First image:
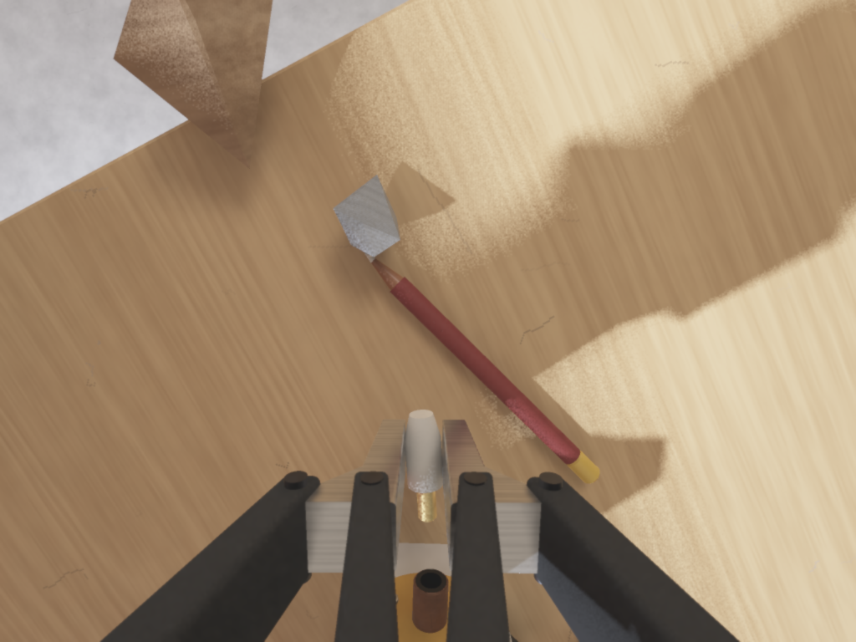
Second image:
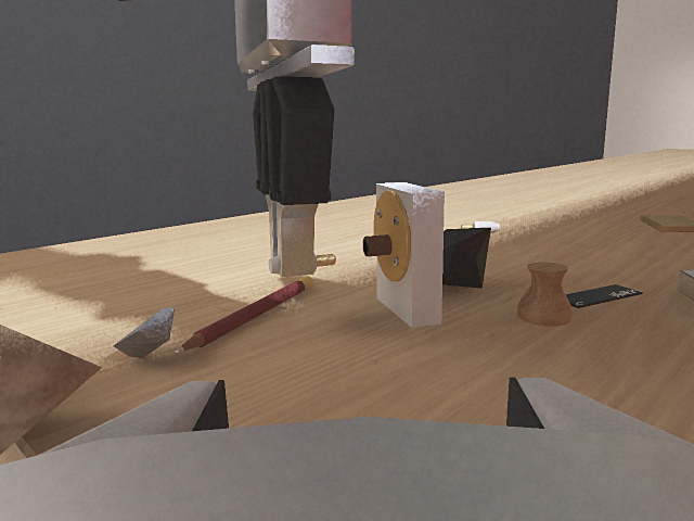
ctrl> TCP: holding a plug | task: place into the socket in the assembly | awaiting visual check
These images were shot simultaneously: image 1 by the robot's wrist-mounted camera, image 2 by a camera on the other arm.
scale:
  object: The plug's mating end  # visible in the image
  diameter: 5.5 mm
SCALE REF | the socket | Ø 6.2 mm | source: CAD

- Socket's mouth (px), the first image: x=431, y=580
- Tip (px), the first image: x=427, y=518
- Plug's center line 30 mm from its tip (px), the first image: x=421, y=420
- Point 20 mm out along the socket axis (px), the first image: x=433, y=515
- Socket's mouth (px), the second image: x=365, y=246
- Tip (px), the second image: x=334, y=259
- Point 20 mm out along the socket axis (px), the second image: x=326, y=250
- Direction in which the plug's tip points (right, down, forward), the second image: [0.92, -0.10, 0.37]
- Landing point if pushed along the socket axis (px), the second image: x=366, y=256
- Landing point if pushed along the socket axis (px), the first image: x=425, y=569
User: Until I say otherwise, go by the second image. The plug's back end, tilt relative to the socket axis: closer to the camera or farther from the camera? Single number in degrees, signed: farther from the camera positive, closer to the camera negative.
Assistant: -5
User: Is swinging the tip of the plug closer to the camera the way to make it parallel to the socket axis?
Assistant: Yes
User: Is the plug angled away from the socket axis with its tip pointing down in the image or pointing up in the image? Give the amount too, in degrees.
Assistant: Up, 1°
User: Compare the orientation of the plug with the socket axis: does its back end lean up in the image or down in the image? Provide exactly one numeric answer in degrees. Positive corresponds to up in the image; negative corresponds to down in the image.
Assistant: -1
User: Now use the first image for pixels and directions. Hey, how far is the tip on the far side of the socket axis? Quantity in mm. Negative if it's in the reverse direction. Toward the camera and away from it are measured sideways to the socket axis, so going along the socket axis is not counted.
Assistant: +4.4
